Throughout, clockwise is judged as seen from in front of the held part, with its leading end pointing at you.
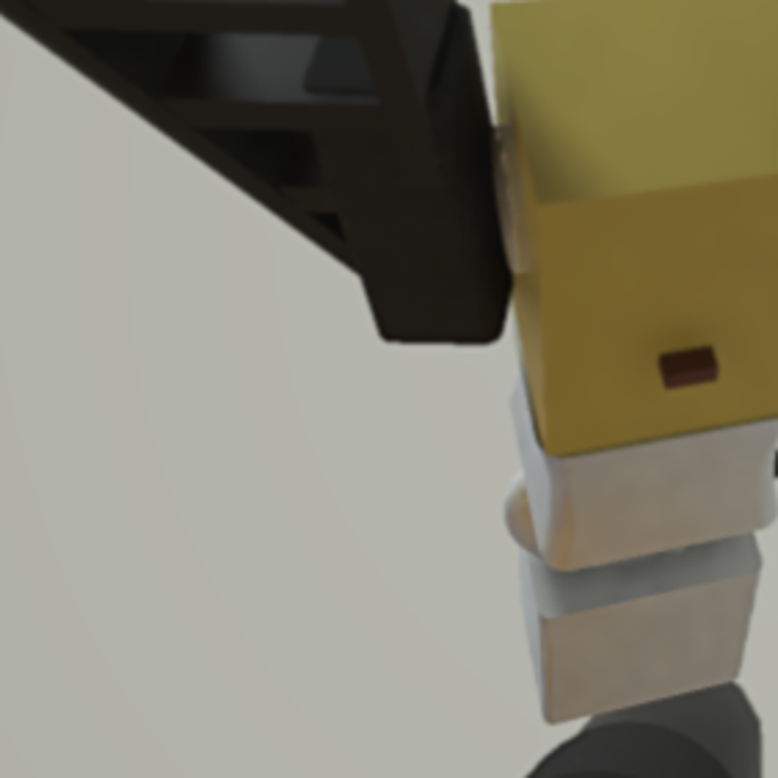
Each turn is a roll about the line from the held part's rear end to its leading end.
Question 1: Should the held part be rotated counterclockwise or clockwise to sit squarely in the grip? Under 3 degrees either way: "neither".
Counterclockwise
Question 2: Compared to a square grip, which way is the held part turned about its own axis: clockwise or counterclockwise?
Clockwise
